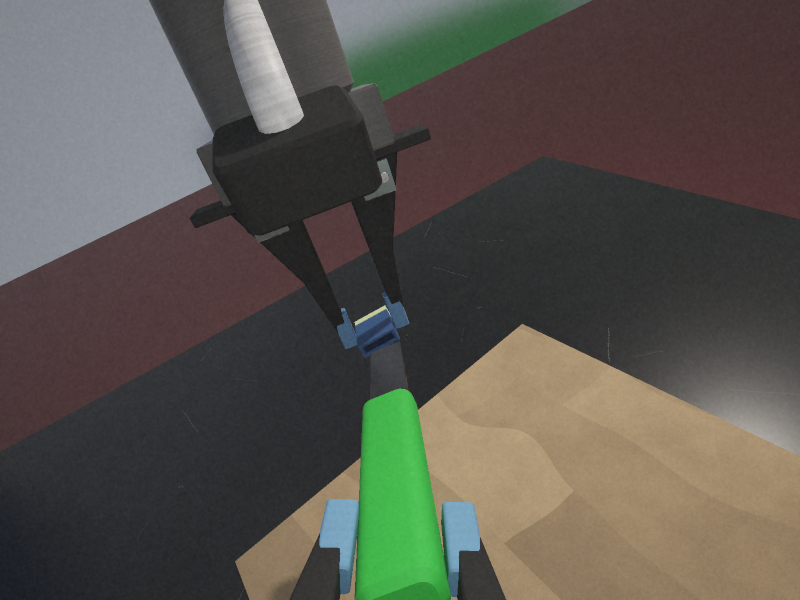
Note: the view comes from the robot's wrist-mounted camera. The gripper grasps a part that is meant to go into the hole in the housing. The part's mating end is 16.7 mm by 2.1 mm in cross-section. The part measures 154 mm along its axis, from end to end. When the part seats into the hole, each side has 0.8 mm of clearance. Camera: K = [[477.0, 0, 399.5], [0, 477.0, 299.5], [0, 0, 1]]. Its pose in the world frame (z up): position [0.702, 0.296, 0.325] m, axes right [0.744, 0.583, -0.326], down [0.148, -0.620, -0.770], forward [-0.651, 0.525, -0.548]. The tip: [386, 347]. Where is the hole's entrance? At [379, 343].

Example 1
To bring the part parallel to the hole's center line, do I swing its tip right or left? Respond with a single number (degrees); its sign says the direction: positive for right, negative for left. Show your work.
Tip at [386, 347]
50 mm back along its center line: [388, 391]
If it were straight, that would be at [397, 388]
The difference has a component of 9.2 px left
At about 2.33 px/mm, that's 9.2 / 2.33 = 3.9 mm
Its back end leans asin(3.9 / 50) = 4° that way, so its tip points right
Final answer: -4
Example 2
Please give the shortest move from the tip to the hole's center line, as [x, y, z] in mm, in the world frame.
[-1.6, -3.1, -2.0]
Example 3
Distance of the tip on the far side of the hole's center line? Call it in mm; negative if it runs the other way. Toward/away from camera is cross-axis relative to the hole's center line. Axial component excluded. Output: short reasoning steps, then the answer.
Tip at [386, 347], hole at [379, 343]
Gap along the axis ≈ 16.1 mm
Pushed straight in, it lands at [383, 337]
Its miss has a component of 4.4 px to the near side
Scale that way ≈ 1.67 px/mm
Offset = 4.4 / 1.67 = 2.6 mm
Final answer: -2.6
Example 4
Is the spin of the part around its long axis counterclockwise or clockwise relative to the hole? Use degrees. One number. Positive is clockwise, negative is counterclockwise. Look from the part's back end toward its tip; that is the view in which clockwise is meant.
5
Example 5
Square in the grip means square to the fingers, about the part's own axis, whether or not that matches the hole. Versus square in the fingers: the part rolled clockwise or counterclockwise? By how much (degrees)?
23 degrees counterclockwise
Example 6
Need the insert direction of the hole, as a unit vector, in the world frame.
[-0.76, 0.59, -0.29]
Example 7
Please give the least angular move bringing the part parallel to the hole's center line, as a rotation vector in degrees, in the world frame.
[-1, 1, 4]
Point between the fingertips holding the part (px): [400, 512]
